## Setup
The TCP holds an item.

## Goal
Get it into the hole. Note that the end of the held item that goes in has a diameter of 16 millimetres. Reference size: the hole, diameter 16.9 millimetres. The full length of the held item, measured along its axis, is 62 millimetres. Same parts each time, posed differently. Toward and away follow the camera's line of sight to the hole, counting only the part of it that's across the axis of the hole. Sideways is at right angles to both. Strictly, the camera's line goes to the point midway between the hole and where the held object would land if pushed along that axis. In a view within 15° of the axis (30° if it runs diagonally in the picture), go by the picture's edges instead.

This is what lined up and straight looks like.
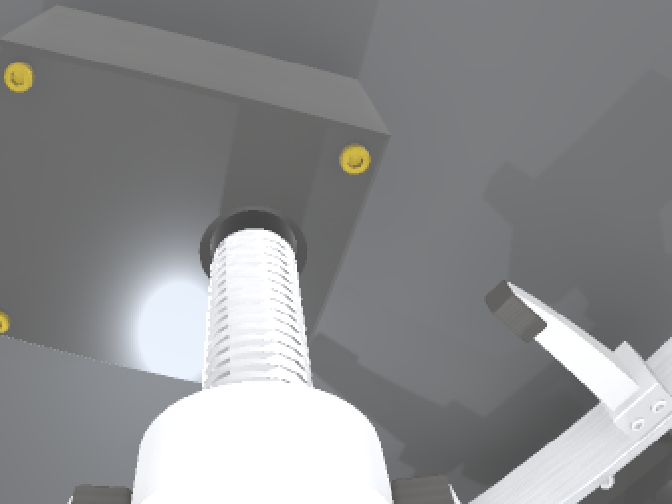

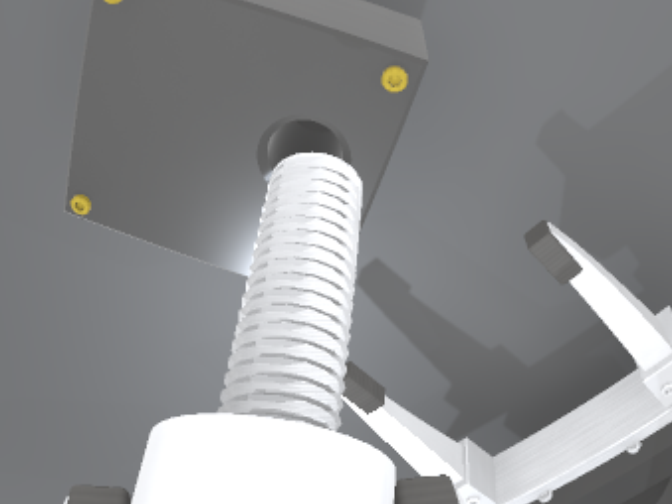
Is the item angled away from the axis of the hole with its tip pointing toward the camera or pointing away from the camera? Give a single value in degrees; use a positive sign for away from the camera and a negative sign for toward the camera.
-17

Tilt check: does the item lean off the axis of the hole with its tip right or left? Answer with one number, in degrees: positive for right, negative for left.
-4

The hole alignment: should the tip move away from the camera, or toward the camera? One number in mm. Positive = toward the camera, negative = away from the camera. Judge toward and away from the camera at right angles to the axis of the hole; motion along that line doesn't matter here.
-11.1

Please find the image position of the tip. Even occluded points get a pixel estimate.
x=316, y=184

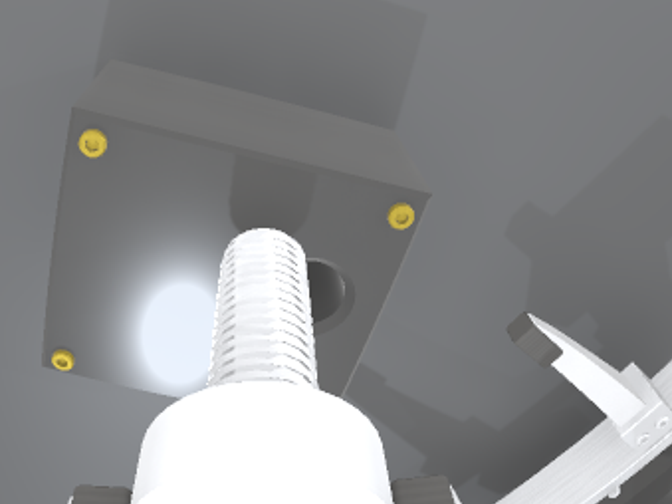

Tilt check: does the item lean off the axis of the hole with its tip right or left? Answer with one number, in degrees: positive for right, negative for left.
2

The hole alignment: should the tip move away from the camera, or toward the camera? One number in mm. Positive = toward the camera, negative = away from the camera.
-15.6

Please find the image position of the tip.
x=263, y=262

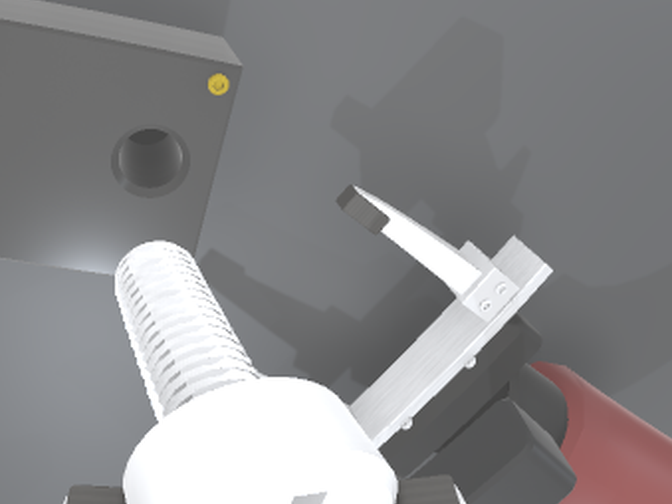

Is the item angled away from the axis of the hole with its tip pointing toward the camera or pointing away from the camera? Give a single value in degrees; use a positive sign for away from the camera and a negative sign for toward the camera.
1

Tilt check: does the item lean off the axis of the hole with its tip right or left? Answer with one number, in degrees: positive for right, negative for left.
-9

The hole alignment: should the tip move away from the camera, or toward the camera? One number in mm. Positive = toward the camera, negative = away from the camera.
0.7

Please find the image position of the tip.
x=154, y=276

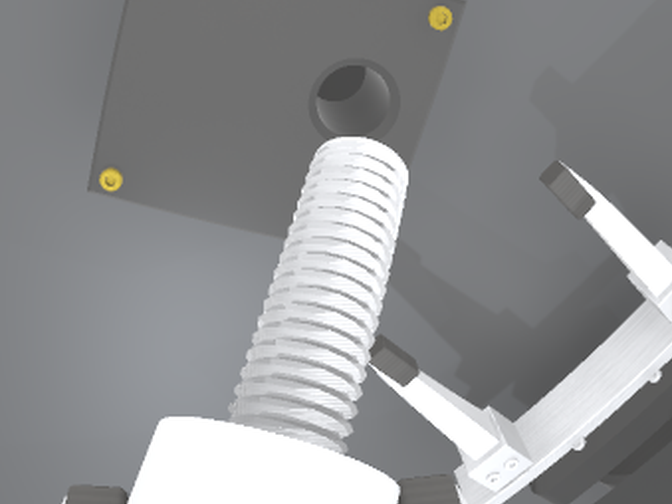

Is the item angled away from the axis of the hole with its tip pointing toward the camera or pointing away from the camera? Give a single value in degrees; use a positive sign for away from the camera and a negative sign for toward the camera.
-18

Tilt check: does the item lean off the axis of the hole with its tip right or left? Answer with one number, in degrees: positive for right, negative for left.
30

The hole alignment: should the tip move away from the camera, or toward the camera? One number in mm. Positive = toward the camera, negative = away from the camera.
-3.0

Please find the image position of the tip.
x=360, y=168

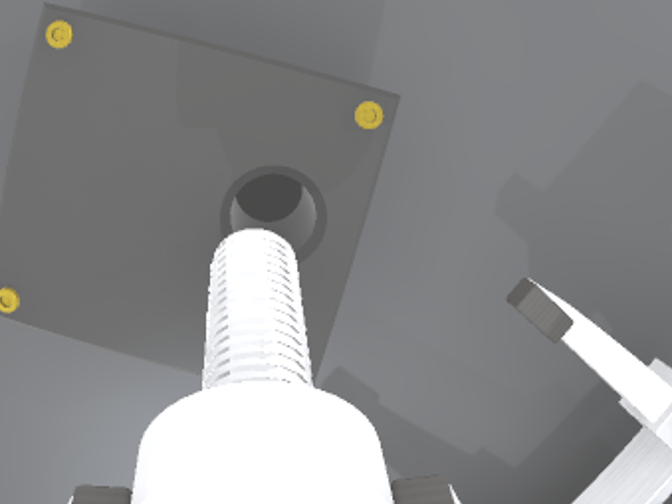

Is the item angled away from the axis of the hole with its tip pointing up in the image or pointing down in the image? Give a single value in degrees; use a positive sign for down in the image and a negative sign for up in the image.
-16

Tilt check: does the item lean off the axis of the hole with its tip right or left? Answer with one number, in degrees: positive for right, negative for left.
0

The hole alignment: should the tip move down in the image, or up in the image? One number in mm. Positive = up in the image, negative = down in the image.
7.4

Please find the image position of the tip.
x=253, y=263

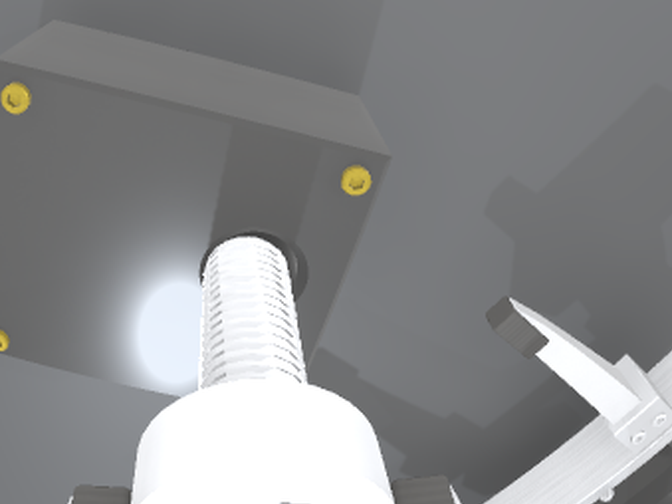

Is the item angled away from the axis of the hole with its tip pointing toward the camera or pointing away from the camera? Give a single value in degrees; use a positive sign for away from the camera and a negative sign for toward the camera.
2

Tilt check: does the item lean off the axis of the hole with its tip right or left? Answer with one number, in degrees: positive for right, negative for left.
-2

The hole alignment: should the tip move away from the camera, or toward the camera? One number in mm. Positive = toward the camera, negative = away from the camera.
-1.2

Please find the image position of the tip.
x=245, y=271

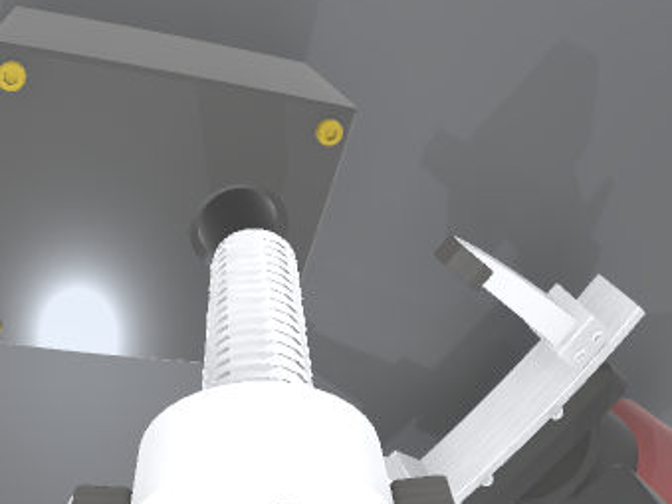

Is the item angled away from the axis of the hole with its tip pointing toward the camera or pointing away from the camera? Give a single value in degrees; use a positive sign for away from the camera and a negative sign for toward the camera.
5

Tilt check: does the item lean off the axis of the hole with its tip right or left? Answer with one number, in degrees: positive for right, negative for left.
11

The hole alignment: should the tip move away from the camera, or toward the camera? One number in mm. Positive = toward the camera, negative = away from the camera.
0.0

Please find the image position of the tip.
x=253, y=263
